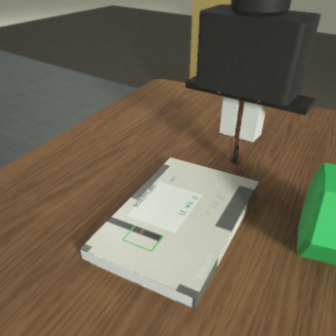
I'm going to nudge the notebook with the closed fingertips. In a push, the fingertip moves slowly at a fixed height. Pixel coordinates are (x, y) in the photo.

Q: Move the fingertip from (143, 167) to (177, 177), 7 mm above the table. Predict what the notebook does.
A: It slides, and turns clockwise by about 10° (seen from above).
